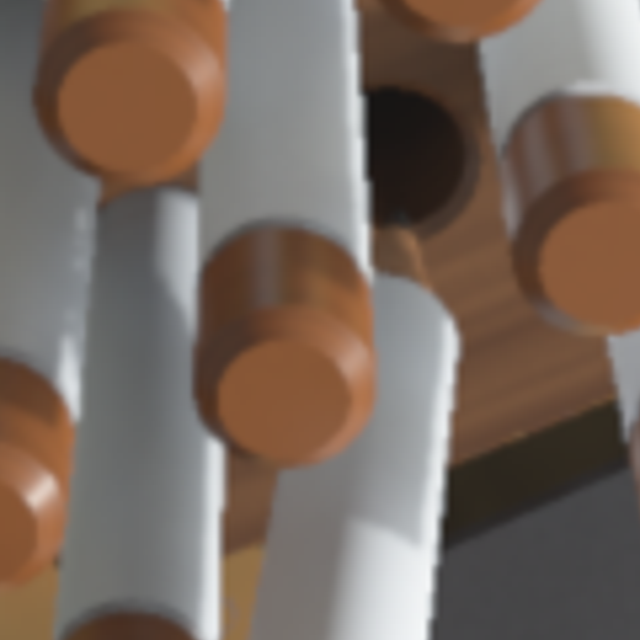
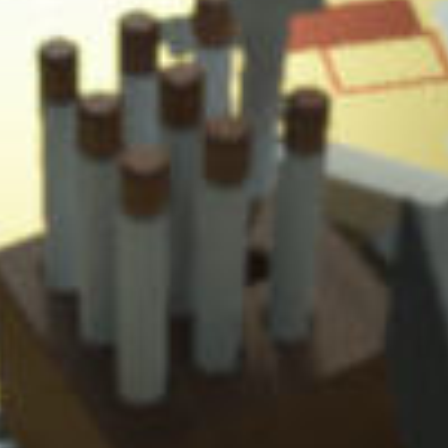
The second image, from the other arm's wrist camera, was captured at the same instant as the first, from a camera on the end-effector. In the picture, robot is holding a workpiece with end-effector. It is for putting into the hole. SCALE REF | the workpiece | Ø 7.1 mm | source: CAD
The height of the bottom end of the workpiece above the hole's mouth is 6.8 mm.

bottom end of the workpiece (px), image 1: (398, 216)
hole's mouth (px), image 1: (388, 164)
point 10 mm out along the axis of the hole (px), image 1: (395, 246)
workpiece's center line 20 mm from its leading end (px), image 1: (371, 403)
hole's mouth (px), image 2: (245, 265)
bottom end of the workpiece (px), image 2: (246, 236)
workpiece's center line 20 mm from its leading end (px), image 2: (254, 157)
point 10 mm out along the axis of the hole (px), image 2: (248, 223)
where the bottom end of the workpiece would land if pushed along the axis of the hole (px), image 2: (244, 264)
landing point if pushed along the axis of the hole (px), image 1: (393, 160)
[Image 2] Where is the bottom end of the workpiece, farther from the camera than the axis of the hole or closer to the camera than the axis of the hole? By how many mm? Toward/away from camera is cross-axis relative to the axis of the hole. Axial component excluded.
0.2 mm farther
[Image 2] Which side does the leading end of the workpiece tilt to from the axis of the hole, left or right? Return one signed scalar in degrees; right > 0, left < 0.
-1
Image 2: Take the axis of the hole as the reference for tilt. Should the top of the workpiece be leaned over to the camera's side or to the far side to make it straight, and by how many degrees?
To the far side, 5 degrees.
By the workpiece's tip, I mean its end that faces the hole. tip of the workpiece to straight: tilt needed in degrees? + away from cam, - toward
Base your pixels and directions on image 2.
-5°
